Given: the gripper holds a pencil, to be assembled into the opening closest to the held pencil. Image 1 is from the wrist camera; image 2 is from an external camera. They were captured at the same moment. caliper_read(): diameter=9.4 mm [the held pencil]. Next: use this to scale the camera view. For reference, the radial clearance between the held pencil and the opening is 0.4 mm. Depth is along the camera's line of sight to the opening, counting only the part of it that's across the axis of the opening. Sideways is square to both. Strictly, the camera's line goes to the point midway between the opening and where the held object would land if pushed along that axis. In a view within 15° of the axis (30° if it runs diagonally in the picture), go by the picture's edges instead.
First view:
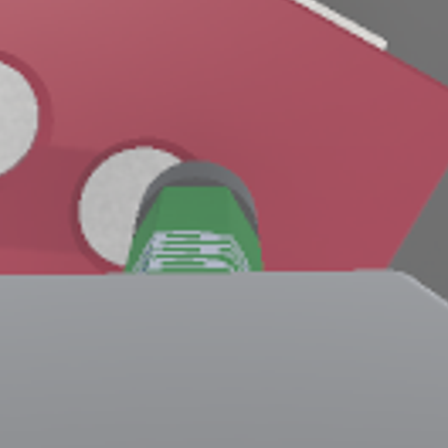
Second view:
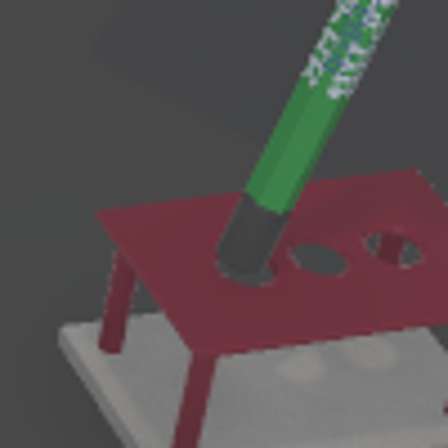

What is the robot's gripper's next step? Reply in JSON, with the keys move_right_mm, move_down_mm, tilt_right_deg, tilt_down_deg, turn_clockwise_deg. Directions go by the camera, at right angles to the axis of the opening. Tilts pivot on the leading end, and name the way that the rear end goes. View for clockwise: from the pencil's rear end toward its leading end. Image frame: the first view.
{"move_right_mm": -3.8, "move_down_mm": 0.1, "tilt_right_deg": 15, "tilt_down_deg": 6, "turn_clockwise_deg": 0}
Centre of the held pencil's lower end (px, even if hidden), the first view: (197, 216)
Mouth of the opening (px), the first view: (142, 210)
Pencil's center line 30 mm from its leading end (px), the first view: (193, 269)
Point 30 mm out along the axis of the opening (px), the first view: (244, 305)
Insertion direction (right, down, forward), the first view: [-0.07, -0.20, 0.98]
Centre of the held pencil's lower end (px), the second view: (237, 262)
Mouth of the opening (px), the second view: (245, 265)
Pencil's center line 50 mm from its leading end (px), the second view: (346, 44)
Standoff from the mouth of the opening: 2.9 mm
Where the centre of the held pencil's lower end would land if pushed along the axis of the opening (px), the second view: (235, 273)
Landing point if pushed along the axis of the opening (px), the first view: (188, 209)
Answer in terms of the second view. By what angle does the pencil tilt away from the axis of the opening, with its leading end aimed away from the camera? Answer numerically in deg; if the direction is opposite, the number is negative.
-11
